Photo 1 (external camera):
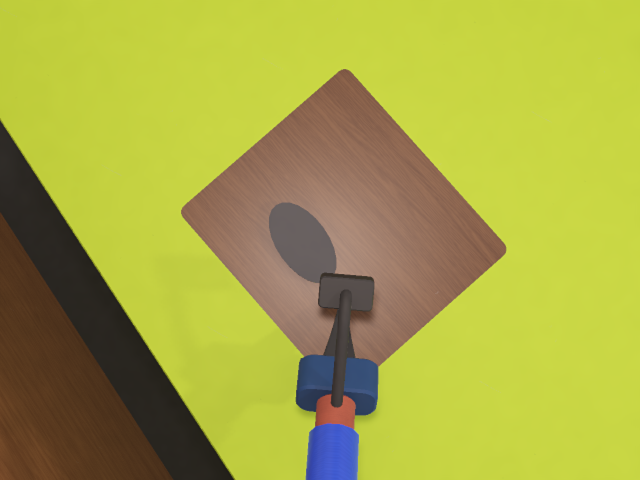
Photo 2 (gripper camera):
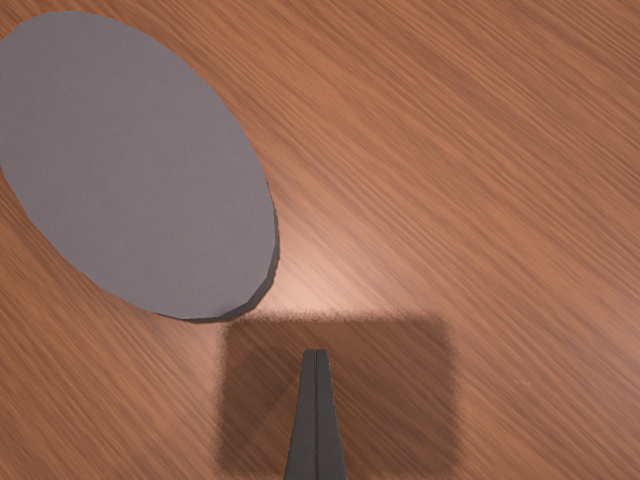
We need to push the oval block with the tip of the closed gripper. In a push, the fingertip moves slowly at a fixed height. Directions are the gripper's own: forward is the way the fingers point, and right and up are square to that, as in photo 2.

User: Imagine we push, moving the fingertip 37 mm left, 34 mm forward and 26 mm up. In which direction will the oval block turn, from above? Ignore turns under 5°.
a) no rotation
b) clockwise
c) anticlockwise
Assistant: a

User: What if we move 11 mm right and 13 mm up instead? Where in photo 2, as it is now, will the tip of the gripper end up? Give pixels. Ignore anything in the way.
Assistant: (358, 328)
